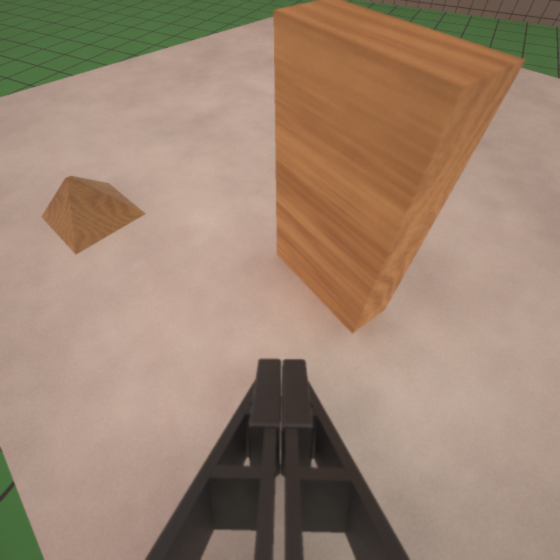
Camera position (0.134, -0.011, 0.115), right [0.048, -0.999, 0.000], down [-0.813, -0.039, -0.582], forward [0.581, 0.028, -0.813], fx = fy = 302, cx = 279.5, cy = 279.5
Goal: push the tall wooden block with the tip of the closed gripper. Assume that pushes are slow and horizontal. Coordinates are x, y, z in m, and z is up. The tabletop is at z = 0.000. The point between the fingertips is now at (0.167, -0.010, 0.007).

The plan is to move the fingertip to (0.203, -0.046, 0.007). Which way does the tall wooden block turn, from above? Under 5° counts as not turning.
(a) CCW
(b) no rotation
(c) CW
a
